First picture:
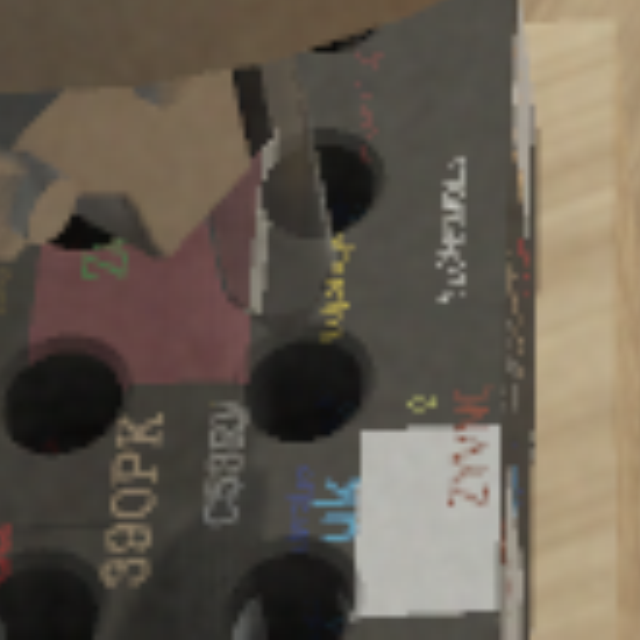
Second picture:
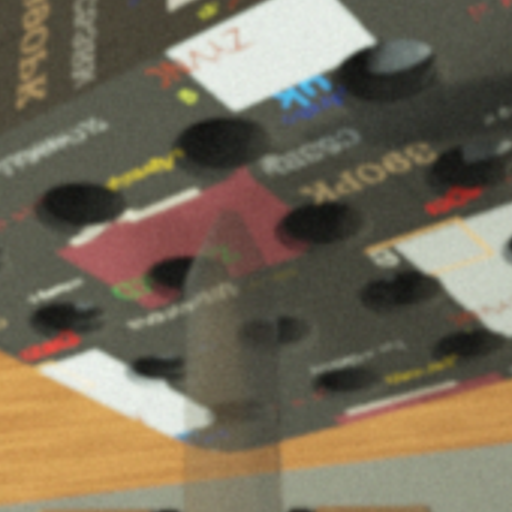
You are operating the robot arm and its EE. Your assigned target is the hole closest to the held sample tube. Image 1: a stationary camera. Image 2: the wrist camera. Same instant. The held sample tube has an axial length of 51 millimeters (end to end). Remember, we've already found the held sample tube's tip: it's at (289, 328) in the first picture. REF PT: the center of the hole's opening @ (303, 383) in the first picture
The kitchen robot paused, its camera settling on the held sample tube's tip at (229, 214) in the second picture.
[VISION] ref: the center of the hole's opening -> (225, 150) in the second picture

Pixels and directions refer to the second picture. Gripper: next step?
It's lined up and straight, so slide it straight in.

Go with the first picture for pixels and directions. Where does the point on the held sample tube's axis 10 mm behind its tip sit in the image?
(273, 247)

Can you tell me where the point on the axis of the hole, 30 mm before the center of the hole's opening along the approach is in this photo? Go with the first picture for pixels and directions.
(254, 138)

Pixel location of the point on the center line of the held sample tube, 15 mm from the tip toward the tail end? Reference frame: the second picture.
(231, 354)

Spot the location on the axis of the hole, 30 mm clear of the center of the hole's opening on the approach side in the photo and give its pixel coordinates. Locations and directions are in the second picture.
(229, 429)

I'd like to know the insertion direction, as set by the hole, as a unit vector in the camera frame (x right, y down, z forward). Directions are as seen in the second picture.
[-0.01, -0.92, 0.39]

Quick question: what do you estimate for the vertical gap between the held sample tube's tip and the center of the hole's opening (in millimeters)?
7.4

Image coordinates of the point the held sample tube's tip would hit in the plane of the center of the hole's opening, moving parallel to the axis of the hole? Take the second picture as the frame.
(228, 150)

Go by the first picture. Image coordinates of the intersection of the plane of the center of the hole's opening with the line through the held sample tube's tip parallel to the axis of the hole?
(301, 386)
